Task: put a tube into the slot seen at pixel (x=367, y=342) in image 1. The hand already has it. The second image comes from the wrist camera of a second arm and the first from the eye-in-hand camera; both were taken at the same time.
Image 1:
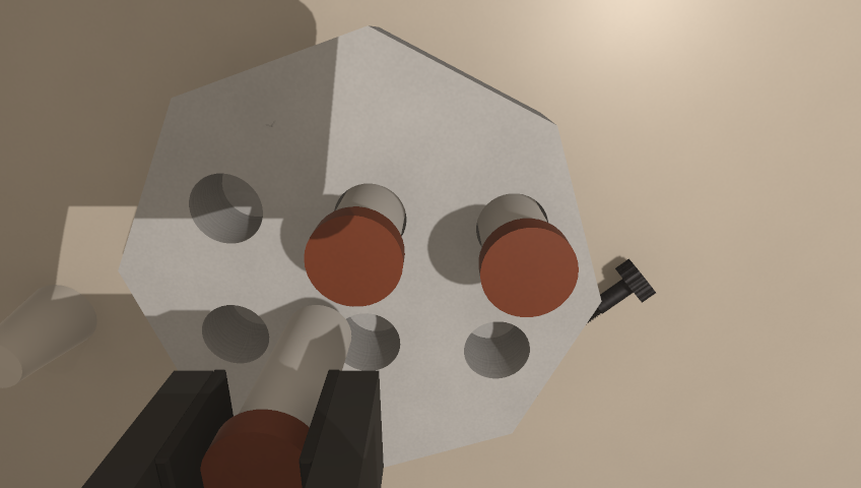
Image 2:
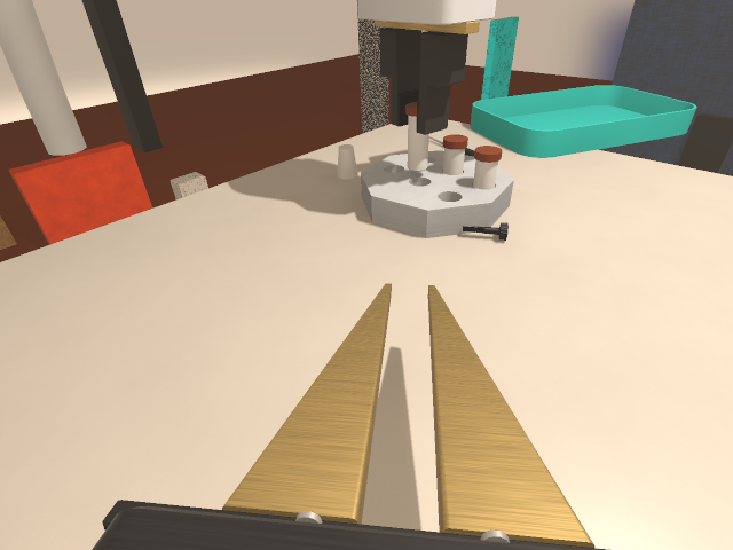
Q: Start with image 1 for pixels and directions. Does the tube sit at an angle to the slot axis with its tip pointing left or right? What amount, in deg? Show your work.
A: Tip at [319, 331]
30 mm back along its center line: [287, 410]
If it were straight, that would be at [288, 410]
The difference has a component of 0.9 px left
At about 5.2 px/mm, that's 0.9 / 5.2 = 0.2 mm
Its rear end leans asin(0.2 / 30) = 0° that way
So: 0 deg
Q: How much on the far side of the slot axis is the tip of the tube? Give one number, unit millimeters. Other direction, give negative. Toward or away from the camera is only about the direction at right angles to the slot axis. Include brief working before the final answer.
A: Image 1: tip at [319, 331], slot at [367, 342]
Image 2: tip at [417, 168], slot at [419, 181]
Let g be the gap along the axis, d the offset away from image 1's camera, and s the offset to the right in image 1
s ≈ -12.2 mm
In image 1 it looks -0.2 mm out along the axis: 0.53 g + 0.84 d + 0.07 s = -0.2
In image 2 it looks 10.5 mm out along the axis: 0.92 g - 0.17 d - 0.35 s = 10.5
Solving: g = 6.2 mm, d = -3.1 mm
So: -3.1
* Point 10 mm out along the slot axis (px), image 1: [362, 364]
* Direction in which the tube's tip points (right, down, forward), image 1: [0.01, -0.37, 0.93]
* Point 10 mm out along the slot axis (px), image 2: [420, 169]
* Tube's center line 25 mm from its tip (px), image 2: [418, 136]
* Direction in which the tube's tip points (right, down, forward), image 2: [0.04, 0.82, 0.57]
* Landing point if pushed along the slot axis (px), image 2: [417, 175]
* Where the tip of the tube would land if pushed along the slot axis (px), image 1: [324, 319]
